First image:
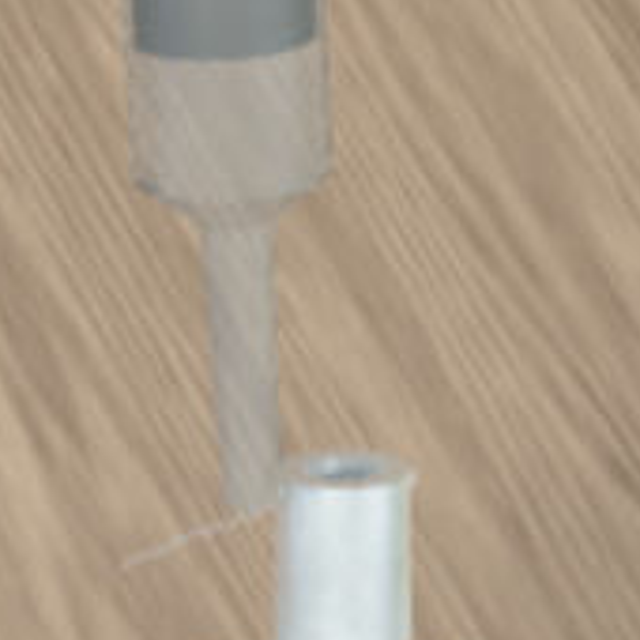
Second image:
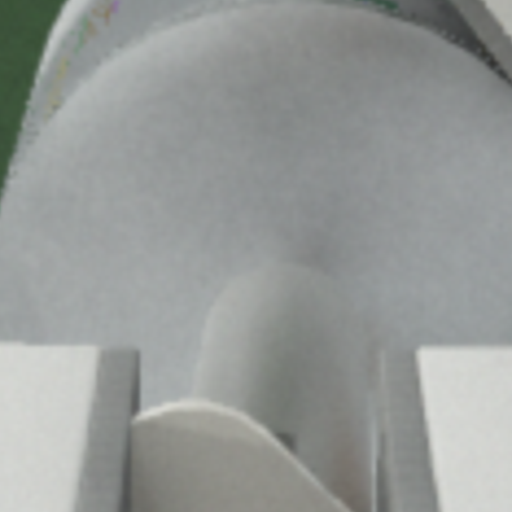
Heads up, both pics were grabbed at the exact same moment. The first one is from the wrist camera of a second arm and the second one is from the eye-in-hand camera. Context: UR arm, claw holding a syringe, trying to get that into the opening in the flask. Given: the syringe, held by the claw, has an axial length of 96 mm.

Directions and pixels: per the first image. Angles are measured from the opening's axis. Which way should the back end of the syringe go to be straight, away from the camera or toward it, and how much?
Away from the camera, 7 degrees.

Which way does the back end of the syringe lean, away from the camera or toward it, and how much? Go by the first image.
Toward the camera, 7 degrees.

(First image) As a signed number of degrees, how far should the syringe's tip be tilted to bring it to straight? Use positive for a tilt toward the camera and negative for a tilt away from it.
+7°

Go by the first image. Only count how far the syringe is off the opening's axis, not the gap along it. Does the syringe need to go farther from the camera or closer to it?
Farther from the camera, by 9.0 mm.

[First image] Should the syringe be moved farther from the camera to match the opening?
Yes

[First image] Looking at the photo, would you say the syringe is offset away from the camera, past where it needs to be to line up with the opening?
No

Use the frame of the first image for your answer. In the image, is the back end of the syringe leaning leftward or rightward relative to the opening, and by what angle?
Leftward, 3°

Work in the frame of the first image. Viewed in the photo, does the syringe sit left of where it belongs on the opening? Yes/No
Yes

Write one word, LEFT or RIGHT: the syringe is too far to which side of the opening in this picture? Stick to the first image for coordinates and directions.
LEFT
